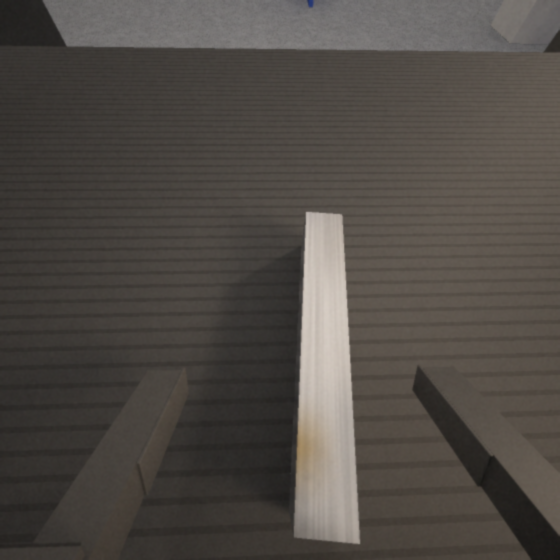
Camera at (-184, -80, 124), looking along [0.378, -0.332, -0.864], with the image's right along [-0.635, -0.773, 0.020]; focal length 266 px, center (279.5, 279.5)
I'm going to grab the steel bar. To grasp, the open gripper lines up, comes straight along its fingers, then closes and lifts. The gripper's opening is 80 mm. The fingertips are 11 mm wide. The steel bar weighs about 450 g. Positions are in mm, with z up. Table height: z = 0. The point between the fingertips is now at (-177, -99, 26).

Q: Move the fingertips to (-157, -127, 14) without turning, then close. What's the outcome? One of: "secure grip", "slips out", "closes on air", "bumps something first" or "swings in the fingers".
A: secure grip
